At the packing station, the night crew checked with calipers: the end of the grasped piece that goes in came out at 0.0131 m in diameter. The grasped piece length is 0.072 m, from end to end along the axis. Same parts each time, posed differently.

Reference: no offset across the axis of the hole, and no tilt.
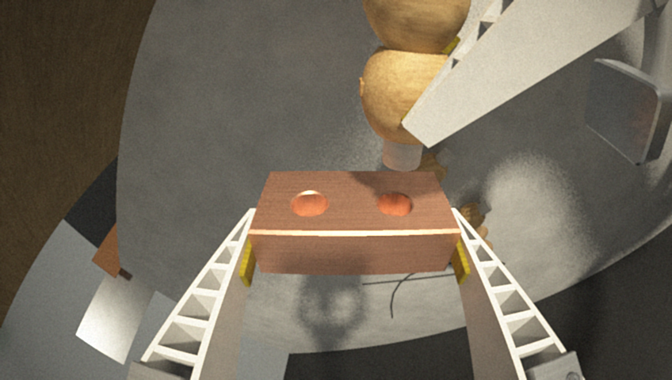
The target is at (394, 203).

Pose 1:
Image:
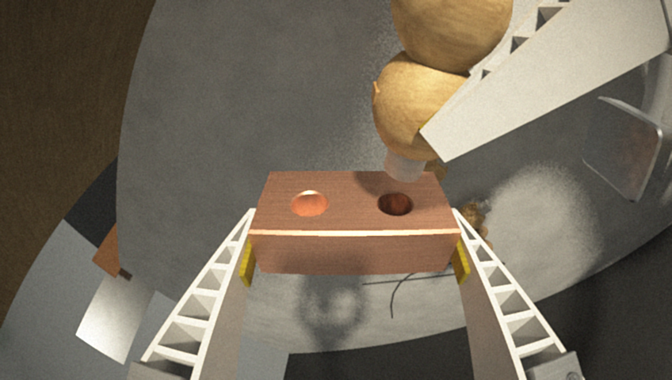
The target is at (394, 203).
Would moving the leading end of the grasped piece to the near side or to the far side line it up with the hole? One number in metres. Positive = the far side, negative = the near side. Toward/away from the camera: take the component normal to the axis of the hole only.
0.0030
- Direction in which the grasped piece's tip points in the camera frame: [-0.12, 0.71, 0.69]

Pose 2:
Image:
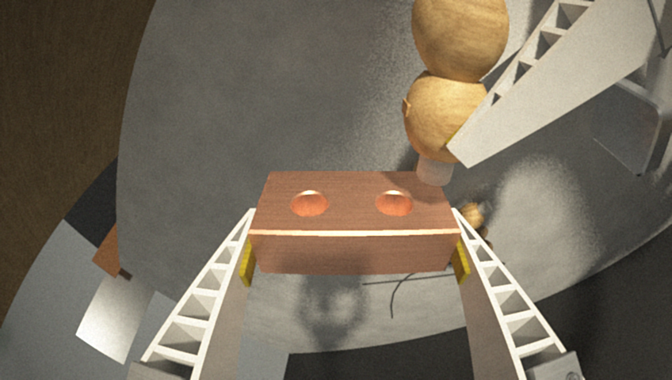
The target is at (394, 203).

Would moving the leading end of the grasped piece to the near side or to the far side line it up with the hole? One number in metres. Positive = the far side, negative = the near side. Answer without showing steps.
-0.0066
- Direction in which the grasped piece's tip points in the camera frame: [-0.03, 0.81, 0.58]

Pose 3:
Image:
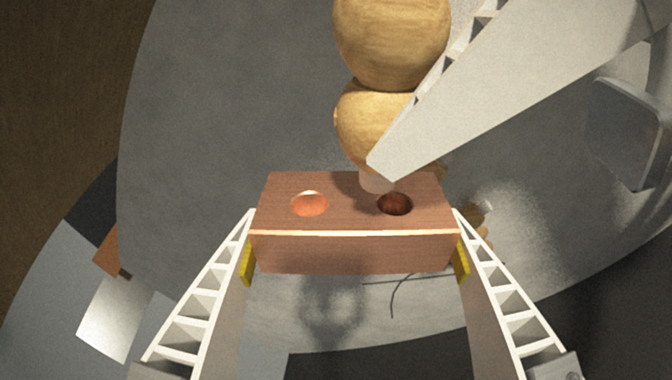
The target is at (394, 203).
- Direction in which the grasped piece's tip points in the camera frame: [0.00, 0.73, 0.69]

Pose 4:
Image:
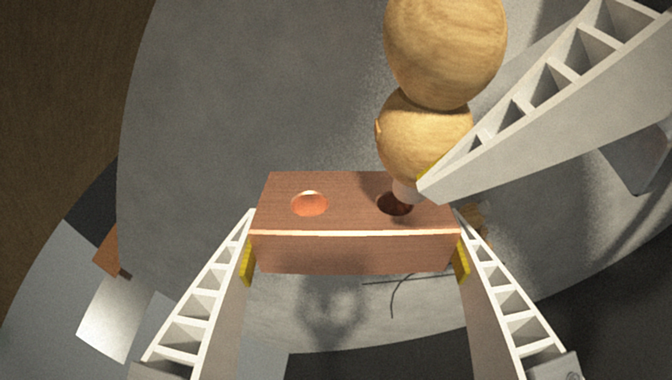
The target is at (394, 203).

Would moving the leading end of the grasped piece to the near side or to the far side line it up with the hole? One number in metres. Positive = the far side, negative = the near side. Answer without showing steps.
0.0014
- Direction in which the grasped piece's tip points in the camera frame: [-0.01, 0.68, 0.74]

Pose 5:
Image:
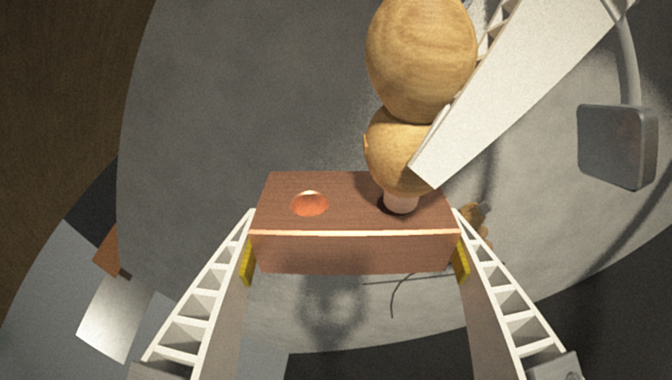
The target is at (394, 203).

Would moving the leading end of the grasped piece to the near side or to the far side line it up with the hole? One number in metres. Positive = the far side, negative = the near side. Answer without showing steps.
-0.0006
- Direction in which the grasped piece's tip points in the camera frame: [0.02, 0.73, 0.69]

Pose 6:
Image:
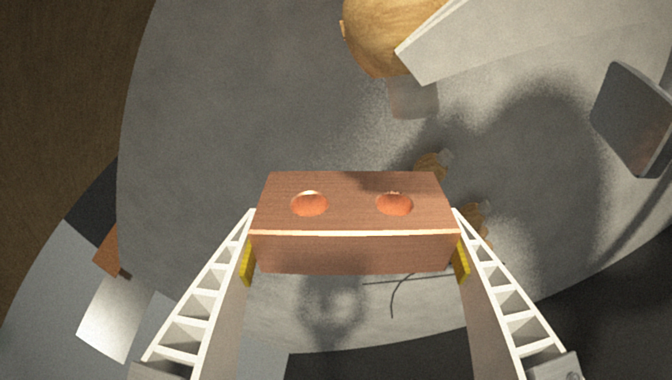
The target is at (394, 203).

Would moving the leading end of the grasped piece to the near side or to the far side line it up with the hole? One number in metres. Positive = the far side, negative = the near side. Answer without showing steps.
0.0104
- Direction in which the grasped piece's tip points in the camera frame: [0.22, 0.88, 0.42]
